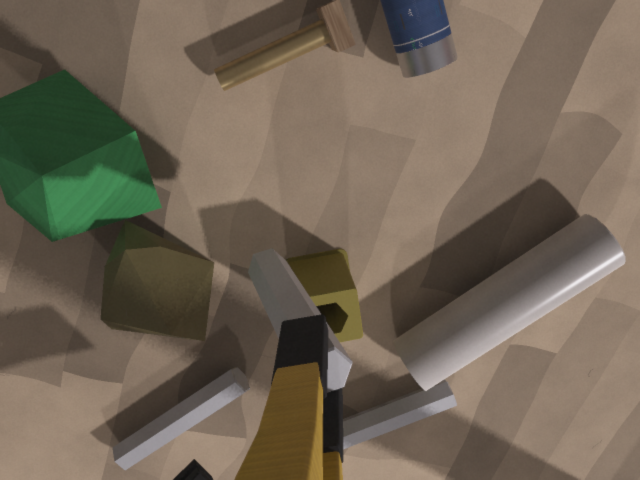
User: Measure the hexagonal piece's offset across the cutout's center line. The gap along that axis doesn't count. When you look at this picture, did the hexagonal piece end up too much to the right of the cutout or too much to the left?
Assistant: left
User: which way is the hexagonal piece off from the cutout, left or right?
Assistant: left
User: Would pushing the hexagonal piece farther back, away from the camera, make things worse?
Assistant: No
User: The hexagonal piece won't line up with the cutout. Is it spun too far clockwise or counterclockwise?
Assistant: It's spun 3.3° too far counterclockwise.
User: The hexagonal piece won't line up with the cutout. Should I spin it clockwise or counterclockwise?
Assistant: Spin it 3.3° clockwise.
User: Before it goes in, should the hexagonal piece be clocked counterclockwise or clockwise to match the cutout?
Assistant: clockwise
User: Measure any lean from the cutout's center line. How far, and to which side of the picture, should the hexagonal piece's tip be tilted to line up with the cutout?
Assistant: 11.0° to the right
